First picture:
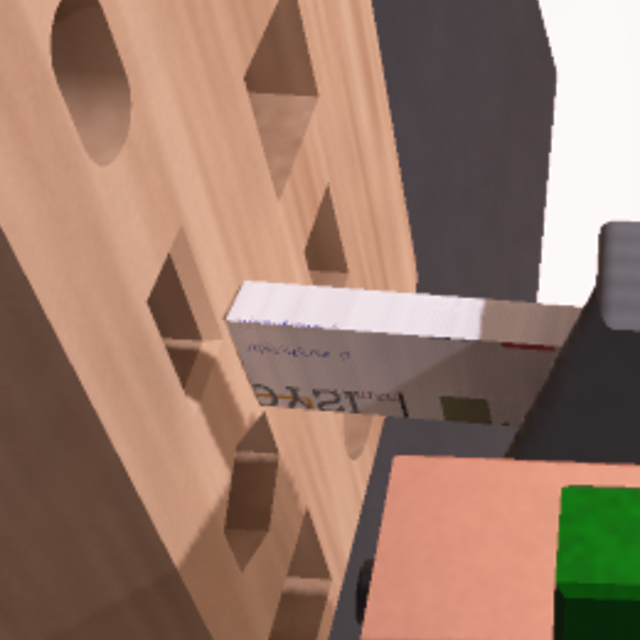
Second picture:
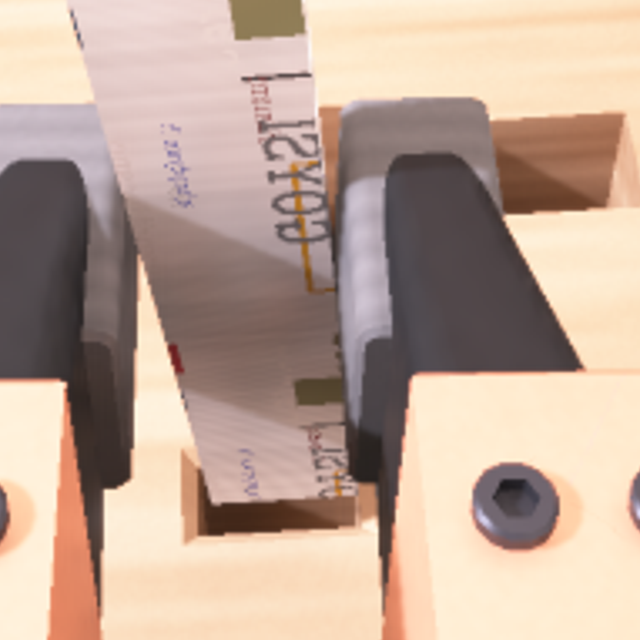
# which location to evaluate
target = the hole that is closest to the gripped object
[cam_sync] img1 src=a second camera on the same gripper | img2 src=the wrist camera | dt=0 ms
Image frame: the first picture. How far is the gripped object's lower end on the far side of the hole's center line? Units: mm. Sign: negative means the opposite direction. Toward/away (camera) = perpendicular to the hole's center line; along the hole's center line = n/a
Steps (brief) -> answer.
The first picture: tip at [243, 343], hole at [188, 322]
The second picture: tip at [285, 476], hole at [277, 489]
Let g be the gap along the axis, d the offset away from the first picture's camera, and s the offset downward in the first picture
s ≈ 1.9 mm
In the first picture it looks 5.7 mm out along the axis: 0.93 g + 0.36 d = 5.7
In the second picture it looks 0.9 mm across the axis (right is positive): 0.81 d + 0.58 s = 0.9
Solving: g = 6.2 mm, d = -0.2 mm
Answer: -0.2

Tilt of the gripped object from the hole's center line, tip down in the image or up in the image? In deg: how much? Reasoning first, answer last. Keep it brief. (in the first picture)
Tip at [243, 343]
30 mm back along its center line: [524, 366]
If it were straight, that would be at [527, 361]
The difference has a component of 4.6 px down in the image
At about 9.62 px/mm, that's 4.6 / 9.62 = 0.5 mm
Its rear end leans asin(0.5 / 30) = 1° that way, so its tip points up in the image
Answer: 1 deg up

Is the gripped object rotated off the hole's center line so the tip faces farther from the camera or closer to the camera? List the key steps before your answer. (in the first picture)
If it were straight, the gripped object would be seen about 71° from end-on
It's seen about 67° from end-on
Its rear end leans 71 - 67 = 4° closer to the camera, so its tip points farther from the camera
Answer: farther

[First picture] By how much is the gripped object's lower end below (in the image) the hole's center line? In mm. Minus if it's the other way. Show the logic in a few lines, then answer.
Tip at [243, 343], hole at [188, 322]
Gap along the axis ≈ 6.2 mm
Pushed straight in, it lands at [185, 340]
Its miss has a component of 18.1 px down in the image
Scale that way ≈ 9.53 px/mm
Offset = 18.1 / 9.53 = 1.9 mm
Answer: 1.9
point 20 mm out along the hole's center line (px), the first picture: [376, 334]
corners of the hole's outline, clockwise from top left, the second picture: [195, 460], [355, 450], [361, 520], [197, 530]
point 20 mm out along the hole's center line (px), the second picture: [269, 391]
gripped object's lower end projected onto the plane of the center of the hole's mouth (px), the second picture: [287, 505]

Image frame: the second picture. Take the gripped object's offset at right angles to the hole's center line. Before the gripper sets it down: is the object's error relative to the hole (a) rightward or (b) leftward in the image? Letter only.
a
